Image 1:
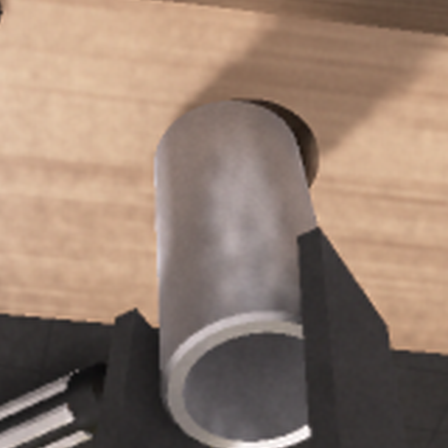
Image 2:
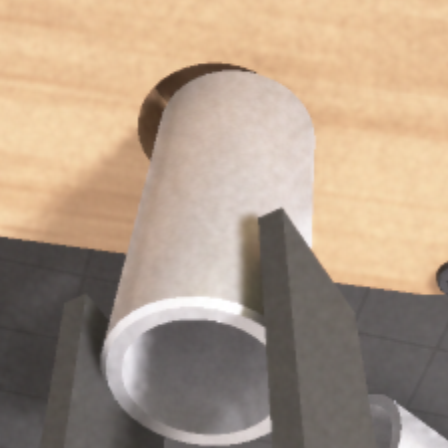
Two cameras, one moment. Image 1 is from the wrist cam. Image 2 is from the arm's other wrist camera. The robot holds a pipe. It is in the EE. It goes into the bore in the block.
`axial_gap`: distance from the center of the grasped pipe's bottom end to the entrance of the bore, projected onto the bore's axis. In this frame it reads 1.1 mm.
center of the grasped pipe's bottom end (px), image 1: (227,162)
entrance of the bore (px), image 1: (246,161)
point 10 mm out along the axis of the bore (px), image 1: (248,196)
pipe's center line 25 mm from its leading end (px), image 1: (240,258)
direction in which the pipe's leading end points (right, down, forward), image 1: [-0.10, -0.48, 0.87]
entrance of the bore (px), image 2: (215,129)
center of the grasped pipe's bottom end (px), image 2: (236,136)
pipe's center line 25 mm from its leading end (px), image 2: (222,239)
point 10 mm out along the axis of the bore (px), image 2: (214,167)
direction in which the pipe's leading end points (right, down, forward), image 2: [0.10, -0.49, 0.87]
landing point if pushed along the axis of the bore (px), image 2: (236,132)
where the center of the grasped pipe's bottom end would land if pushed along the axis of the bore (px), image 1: (226,159)
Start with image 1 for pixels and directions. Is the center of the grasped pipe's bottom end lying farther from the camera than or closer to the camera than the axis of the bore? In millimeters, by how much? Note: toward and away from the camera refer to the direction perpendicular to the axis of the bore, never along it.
0.6 mm closer
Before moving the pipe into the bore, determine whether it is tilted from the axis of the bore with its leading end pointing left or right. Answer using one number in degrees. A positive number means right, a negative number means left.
-4
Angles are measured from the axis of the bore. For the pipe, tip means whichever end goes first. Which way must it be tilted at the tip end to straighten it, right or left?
right
